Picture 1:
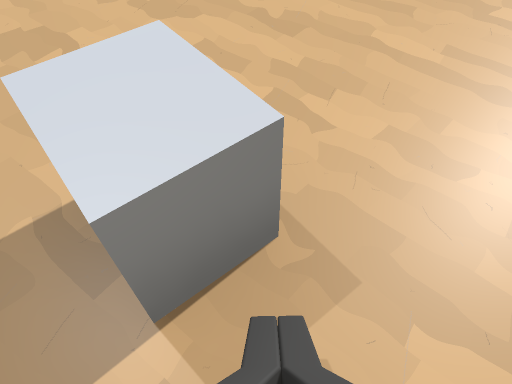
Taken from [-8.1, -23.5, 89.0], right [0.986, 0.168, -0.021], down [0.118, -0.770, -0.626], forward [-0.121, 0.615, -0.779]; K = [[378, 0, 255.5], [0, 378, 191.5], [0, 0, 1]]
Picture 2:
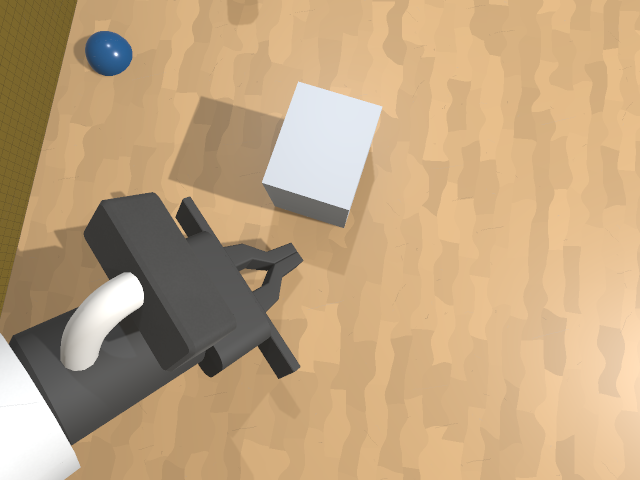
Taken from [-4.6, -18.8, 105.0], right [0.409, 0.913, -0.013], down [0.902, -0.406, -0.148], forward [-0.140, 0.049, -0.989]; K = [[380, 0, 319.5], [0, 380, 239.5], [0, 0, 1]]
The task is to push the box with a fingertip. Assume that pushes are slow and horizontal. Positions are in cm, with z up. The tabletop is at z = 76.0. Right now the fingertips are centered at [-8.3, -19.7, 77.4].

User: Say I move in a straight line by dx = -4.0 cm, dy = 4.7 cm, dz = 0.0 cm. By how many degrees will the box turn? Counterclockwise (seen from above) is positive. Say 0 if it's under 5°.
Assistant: 6
